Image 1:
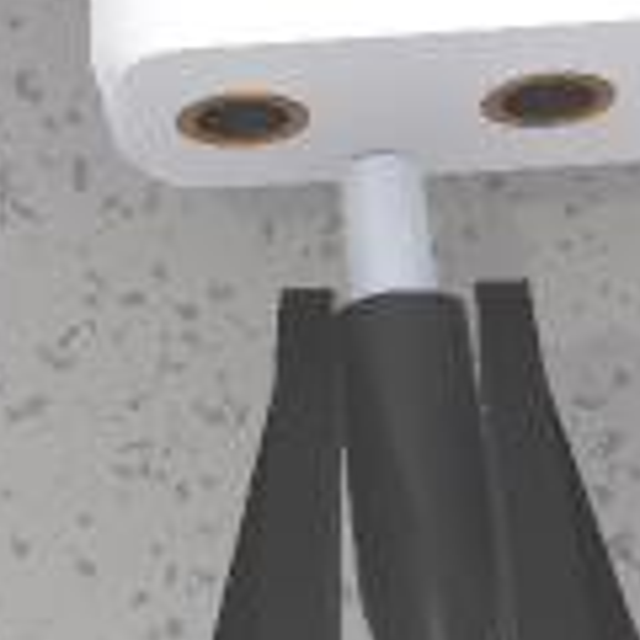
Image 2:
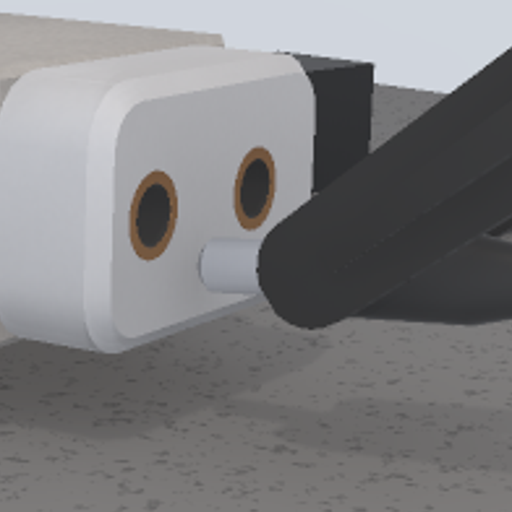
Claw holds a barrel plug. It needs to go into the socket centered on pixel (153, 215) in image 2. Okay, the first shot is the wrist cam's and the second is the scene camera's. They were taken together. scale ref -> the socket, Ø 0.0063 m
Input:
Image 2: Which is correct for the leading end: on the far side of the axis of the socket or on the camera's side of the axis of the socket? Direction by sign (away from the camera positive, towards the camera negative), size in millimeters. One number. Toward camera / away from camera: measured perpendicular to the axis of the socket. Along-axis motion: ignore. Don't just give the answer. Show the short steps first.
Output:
Image 2: leading end at x=206, y=264, socket at x=153, y=215
Image 1: leading end at x=378, y=162, socket at x=242, y=120
Let g be the gap along the axis, d the offset away from image 2's camera, and s the offset downward in image 2
s ≈ 3.9 mm
In image 2 it looks 6.0 mm out along the axis: 0.86 g + 0.52 d - 0.01 s = 6.0
In image 1 it looks 8.9 mm across the axis (right is positive): 0.98 d - 0.19 s = 8.9
Solving: g = 1.1 mm, d = 9.8 mm
=> 9.8
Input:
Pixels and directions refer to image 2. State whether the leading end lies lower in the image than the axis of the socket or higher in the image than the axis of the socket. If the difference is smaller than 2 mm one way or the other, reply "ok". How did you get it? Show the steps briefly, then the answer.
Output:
Leading end at x=206, y=264, socket at x=153, y=215
Gap along the axis ≈ 1.1 mm
Pushed straight in, it lands at x=197, y=263
Its miss has a component of 40.1 px down in the image
Scale that way ≈ 10.22 px/mm
Offset = 40.1 / 10.22 = 3.9 mm
=> Lower
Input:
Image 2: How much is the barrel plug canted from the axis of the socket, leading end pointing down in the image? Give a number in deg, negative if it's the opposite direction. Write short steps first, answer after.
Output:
Leading end at x=206, y=264
30 mm back along its center line: x=491, y=280
If it were straight, that would be at x=485, y=308
The difference has a component of 28.9 px up in the image
At about 10.75 px/mm, that's 28.9 / 10.75 = 2.7 mm
Its tail end leans asin(2.7 / 30) = 5° that way, so its leading end points down in the image
=> 5
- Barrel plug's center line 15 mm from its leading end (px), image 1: x=405, y=377
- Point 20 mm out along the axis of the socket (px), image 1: x=256, y=430
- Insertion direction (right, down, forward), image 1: [-0.05, -0.87, 0.49]
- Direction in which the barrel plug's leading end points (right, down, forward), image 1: [-0.08, -0.82, 0.56]
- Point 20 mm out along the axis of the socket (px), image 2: x=339, y=243
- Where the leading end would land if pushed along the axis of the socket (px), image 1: x=377, y=147
